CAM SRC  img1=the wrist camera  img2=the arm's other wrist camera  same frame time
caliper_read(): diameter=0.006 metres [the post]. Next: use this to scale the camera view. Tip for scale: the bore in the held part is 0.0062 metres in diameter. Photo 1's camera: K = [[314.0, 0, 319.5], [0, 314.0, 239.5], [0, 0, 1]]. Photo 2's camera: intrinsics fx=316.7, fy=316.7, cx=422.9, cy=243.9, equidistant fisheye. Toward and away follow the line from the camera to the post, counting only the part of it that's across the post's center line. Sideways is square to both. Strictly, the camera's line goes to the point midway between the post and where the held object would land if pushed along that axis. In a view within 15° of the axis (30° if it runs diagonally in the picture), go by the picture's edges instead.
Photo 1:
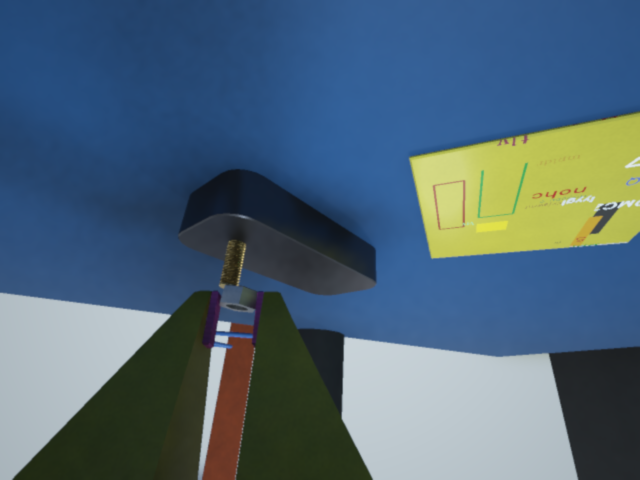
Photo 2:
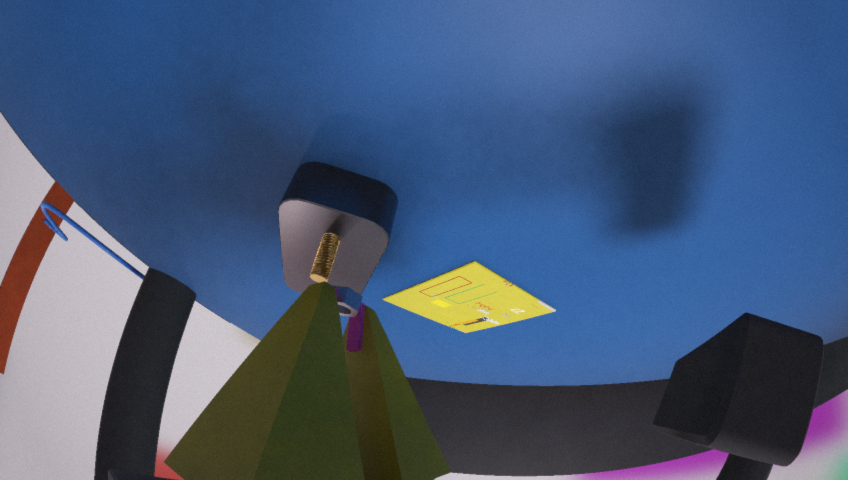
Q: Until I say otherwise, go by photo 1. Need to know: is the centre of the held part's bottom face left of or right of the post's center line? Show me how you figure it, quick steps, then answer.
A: Leading end at [241, 290], post at [228, 287]
Gap along the axis ≈ 2.6 mm
Pushed straight on, it lands at [242, 281]
Its miss has a component of 13.1 px right
Scale that way ≈ 3.41 px/mm
Offset = 13.1 / 3.41 = 3.8 mm
Answer: right
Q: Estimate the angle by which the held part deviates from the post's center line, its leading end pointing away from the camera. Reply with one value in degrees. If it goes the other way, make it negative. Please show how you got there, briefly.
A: If it were straight, the held part would be seen about 75° from end-on
It's seen about 76° from end-on
Its tail end leans 76 - 75 = 1° away from the camera, so its leading end points toward the camera
Answer: -1
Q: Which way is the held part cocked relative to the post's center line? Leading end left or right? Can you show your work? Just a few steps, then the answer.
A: Leading end at [241, 290]
10 mm back along its center line: [232, 325]
If it were straight, that would be at [235, 325]
The difference has a component of 2.7 px left
At about 3.74 px/mm, that's 2.7 / 3.74 = 0.7 mm
Its tail end leans asin(0.7 / 10) = 4° that way, so its leading end points right
Answer: right
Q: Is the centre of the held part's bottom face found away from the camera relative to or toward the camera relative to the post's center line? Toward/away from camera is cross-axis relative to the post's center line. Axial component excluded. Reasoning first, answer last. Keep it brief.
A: Photo 1: leading end at [241, 290], post at [228, 287]
Photo 2: leading end at [345, 293], post at [318, 278]
Let g be the gap along the axis, d the offset away from photo 1's camera, and s the offset to the right in photo 1
s ≈ 3.8 mm
In photo 1 it looks 0.3 mm out along the axis: 0.97 g + 0.26 d - 0.01 s = 0.3
In photo 2 it looks 9.1 mm across the axis (right is positive): -0.81 d + 0.58 s = 9.1
Solving: g = 2.6 mm, d = -8.5 mm
Answer: toward
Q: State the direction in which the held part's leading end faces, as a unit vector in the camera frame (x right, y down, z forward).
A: [0.14, -0.89, 0.43]
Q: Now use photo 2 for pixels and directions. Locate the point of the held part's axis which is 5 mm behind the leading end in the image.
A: [341, 308]
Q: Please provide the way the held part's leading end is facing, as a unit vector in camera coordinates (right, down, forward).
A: [0.17, -0.79, 0.58]
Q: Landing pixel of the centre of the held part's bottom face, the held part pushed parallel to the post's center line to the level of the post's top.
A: [348, 286]
